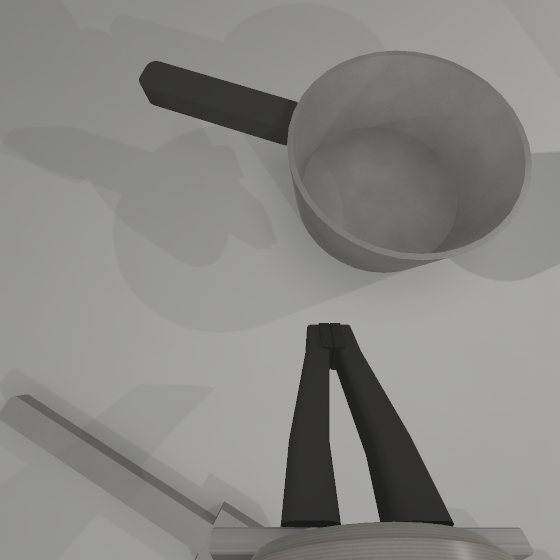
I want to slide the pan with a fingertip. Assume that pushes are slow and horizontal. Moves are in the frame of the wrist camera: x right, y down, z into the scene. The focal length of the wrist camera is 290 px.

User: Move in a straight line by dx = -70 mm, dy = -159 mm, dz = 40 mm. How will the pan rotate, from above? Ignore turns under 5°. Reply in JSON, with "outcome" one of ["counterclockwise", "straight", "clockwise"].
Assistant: {"outcome": "clockwise"}

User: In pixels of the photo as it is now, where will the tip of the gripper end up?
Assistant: (214, 87)

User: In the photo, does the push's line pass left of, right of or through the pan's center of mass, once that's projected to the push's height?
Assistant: Left of it
